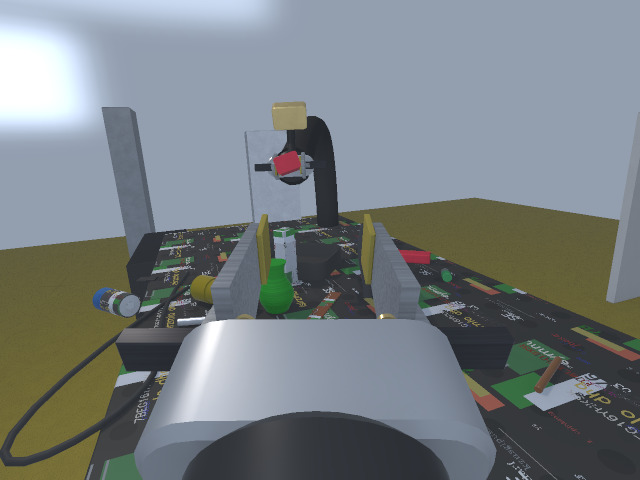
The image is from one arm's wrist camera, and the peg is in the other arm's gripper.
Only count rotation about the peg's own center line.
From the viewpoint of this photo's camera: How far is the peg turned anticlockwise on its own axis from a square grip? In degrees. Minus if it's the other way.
+17
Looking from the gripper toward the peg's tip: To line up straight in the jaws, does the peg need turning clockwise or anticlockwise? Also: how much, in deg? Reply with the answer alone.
17 degrees anticlockwise
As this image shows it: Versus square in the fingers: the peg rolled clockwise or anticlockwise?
anticlockwise
